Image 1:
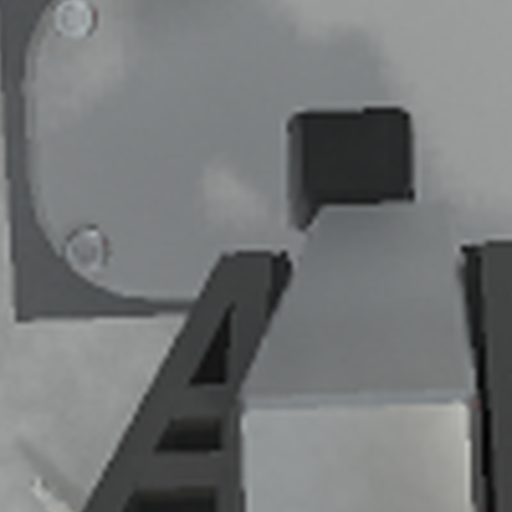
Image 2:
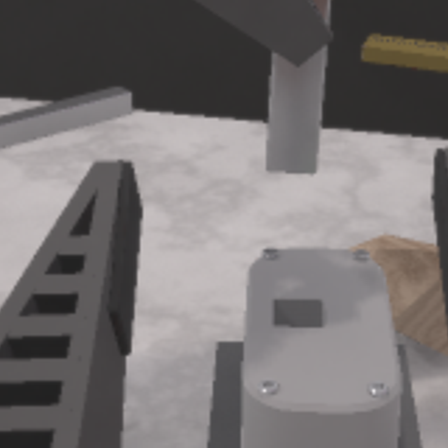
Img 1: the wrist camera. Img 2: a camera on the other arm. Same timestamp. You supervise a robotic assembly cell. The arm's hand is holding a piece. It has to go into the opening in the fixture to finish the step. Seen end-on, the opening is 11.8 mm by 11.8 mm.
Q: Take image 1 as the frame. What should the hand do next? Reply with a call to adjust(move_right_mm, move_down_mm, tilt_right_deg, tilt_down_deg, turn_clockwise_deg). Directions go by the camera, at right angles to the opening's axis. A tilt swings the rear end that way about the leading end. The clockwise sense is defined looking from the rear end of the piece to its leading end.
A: adjust(-3.6, -2.5, 1, 2, 0)
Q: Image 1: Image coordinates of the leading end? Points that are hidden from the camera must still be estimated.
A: x=388, y=271
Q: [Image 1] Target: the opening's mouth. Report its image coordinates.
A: x=351, y=170
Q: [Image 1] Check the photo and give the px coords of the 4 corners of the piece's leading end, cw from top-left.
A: x=322, y=211, x=448, y=206, x=454, y=332, x=327, y=337
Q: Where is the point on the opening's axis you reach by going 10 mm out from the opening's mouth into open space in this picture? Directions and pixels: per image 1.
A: x=349, y=186
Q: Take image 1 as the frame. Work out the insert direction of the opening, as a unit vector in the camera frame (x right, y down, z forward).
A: [0.00, -0.09, 1.00]
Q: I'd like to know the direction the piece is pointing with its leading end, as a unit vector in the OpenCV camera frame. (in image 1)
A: [0.02, -0.05, 1.00]
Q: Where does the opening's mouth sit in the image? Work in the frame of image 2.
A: x=298, y=312
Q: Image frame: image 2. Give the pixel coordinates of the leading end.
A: x=290, y=163
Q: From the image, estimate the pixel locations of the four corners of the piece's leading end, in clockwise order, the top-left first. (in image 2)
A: x=268, y=153, x=313, y=155, x=314, y=174, x=267, y=171
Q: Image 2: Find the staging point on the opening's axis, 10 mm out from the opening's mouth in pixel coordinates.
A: x=299, y=273
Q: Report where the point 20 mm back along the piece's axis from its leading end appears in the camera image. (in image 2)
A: x=297, y=75
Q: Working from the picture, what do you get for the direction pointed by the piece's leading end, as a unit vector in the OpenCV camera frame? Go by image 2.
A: [-0.07, 0.95, 0.31]
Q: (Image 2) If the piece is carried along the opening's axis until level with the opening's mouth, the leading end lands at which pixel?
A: x=286, y=320
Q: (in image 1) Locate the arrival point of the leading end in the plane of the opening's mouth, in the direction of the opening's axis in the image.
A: x=388, y=196
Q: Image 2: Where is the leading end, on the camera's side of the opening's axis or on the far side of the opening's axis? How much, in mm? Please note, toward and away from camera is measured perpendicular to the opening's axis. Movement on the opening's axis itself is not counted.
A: camera's side, 3.6 mm
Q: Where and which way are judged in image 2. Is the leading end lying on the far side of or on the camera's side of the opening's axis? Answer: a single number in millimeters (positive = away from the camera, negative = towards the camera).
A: -3.6
